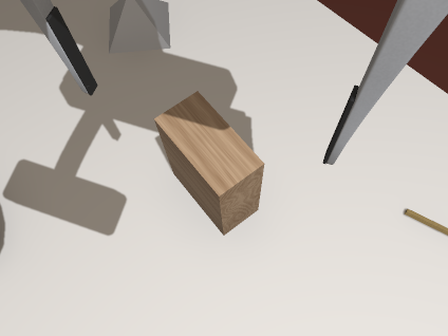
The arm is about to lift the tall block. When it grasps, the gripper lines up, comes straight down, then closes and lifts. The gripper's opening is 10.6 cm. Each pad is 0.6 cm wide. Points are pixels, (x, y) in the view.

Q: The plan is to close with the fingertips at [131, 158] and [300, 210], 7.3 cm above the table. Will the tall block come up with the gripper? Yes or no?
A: No
